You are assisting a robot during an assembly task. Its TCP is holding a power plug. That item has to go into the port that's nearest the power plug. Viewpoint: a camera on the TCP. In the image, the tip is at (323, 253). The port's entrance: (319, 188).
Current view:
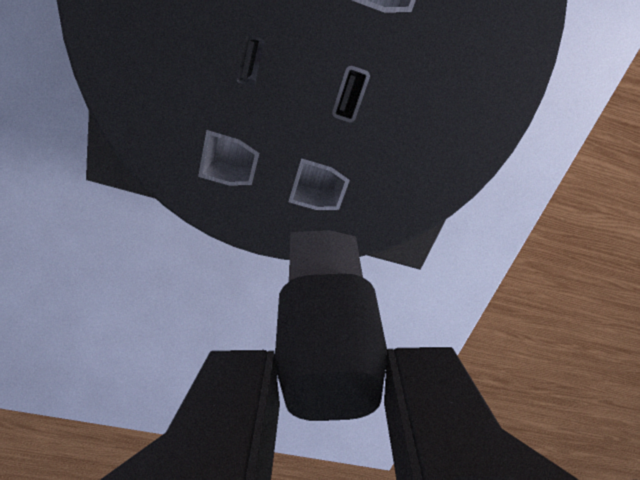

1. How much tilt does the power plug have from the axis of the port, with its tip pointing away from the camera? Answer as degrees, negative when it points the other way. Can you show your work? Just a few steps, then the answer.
If it were straight, the power plug would be seen about 30° from end-on
It's seen about 39° from end-on
Its back end leans 39 - 30 = 9° away from the camera, so its tip points toward the camera
Answer: -9

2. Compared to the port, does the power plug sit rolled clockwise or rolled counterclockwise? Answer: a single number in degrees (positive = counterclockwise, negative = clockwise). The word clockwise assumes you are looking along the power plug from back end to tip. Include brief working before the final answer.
Across its tip, its midline runs from (292, 254) to (355, 251)
Matched to the port, that would run from (293, 246) to (353, 259)
So it's rolled about 19° counterclockwise
Answer: 19

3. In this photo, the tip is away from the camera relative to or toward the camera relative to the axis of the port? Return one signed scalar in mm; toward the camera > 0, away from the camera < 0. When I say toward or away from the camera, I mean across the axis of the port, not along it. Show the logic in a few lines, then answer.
Tip at (323, 253), port at (319, 188)
Gap along the axis ≈ 42.5 mm
Pushed straight in, it lands at (320, 184)
Its miss has a component of 3.5 px toward the camera
Scale that way ≈ 3.02 px/mm
Offset = 3.5 / 3.02 = 1.2 mm
Answer: 1.2
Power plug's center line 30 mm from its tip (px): (331, 371)
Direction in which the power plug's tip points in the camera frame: [-0.03, -0.60, 0.80]
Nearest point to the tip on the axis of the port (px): (322, 257)
